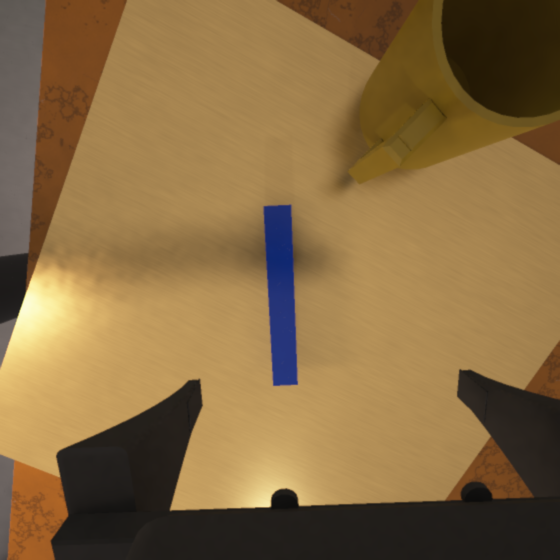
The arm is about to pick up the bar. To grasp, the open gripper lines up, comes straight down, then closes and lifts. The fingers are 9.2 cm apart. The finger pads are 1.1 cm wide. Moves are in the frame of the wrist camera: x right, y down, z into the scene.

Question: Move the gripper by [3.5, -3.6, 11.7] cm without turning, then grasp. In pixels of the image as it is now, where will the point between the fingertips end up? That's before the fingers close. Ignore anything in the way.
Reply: [350, 283]

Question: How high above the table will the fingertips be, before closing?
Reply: 1.3 cm

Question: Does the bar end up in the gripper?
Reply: No

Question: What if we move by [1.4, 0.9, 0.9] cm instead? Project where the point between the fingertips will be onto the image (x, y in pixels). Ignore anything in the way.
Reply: [361, 403]

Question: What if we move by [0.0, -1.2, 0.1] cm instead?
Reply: [329, 353]
